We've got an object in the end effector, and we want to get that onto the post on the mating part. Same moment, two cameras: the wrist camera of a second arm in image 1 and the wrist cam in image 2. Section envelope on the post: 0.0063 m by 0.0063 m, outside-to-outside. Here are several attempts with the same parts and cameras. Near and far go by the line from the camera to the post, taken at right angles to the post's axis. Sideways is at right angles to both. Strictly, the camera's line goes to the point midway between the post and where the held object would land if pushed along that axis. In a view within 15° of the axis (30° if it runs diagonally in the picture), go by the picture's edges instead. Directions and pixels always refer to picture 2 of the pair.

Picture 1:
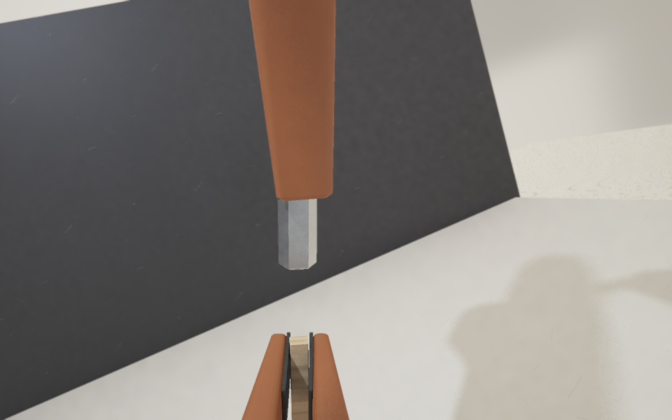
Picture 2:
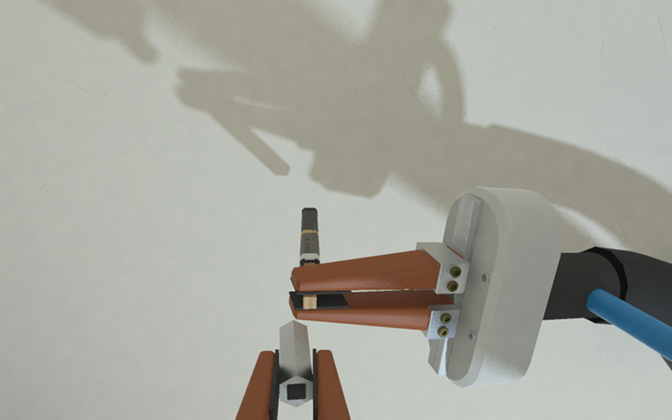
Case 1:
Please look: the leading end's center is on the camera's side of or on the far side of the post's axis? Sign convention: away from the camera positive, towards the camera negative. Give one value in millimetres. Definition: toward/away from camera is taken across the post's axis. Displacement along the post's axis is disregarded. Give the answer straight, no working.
-0.4
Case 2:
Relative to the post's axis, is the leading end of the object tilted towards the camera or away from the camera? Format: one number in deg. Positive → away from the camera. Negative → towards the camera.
1
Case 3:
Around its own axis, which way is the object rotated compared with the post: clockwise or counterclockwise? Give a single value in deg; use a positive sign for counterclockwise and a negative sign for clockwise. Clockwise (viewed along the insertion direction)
0
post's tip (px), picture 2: (309, 303)

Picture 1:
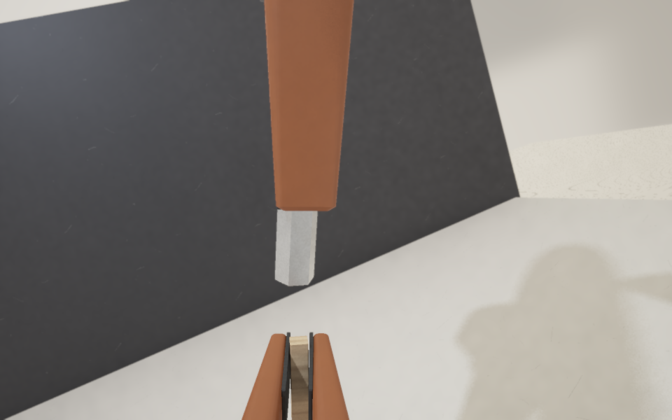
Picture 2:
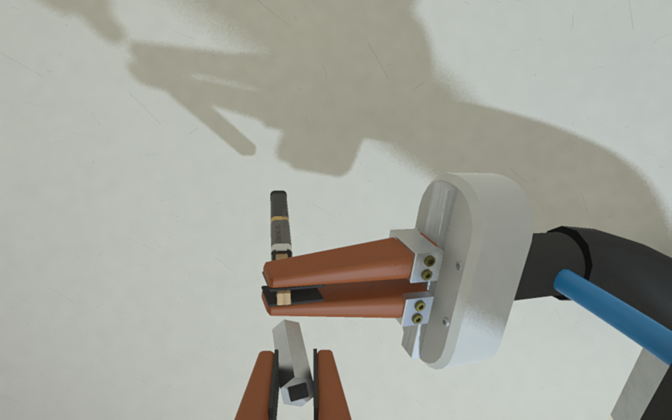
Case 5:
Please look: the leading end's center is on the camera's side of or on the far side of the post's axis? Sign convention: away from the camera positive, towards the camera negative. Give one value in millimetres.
1.1
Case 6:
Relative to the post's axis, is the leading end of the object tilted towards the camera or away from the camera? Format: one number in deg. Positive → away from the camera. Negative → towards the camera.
3
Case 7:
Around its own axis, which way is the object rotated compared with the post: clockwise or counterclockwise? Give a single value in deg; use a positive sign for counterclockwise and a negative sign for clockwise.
10
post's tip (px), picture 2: (283, 299)

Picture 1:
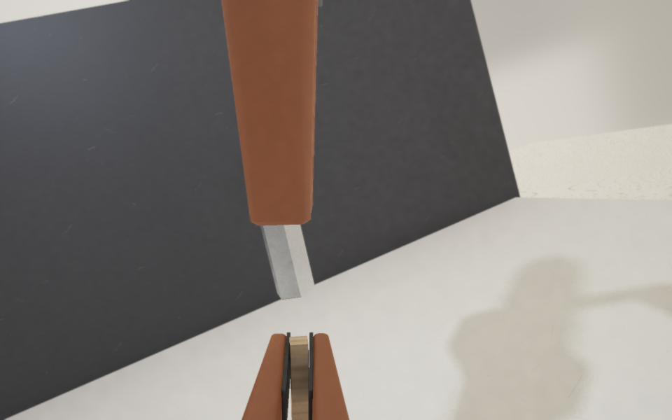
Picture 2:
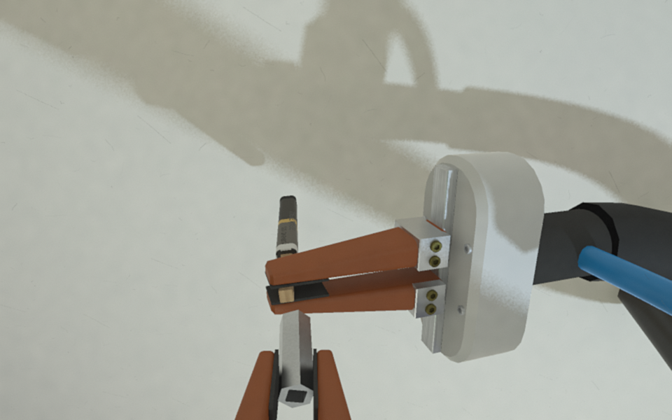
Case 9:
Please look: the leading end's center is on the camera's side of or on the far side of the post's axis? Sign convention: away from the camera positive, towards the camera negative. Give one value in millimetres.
0.2
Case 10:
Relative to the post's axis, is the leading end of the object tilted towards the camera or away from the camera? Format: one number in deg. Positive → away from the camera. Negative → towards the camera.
-12
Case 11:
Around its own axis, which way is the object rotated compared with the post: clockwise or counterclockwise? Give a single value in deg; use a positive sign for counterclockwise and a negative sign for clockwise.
-19
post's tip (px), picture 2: (286, 296)

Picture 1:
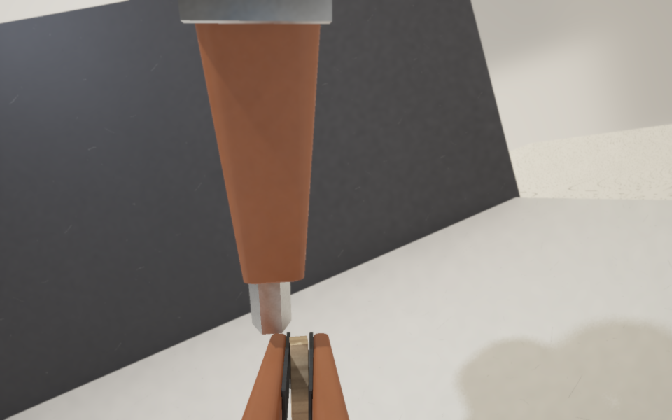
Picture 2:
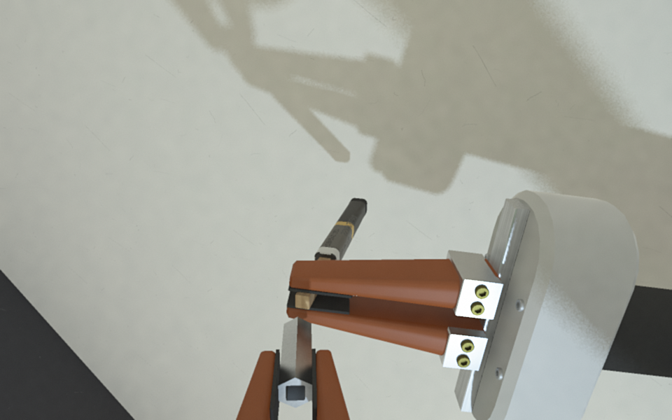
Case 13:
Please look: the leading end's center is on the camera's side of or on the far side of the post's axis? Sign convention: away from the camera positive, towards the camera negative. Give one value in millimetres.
8.0
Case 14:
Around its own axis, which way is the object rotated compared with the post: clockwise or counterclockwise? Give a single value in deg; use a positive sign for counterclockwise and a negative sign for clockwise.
0
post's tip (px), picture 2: (302, 302)

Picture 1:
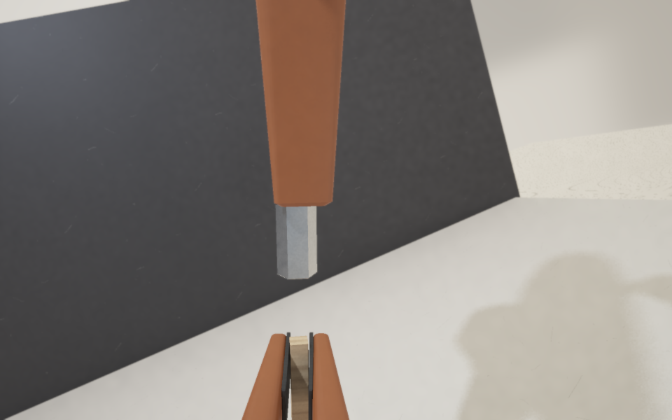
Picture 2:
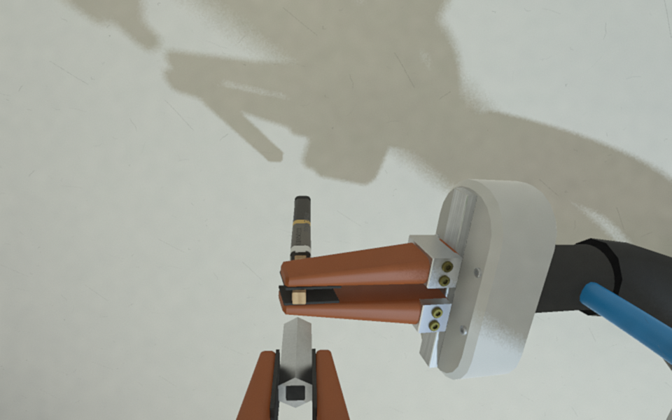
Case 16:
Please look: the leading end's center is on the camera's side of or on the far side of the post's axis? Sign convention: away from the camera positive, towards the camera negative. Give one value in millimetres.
0.0
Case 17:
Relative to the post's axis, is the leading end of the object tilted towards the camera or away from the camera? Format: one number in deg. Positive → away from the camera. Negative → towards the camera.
0
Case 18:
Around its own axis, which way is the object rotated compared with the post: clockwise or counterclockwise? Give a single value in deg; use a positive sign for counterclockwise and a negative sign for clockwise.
0
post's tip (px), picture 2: (299, 298)
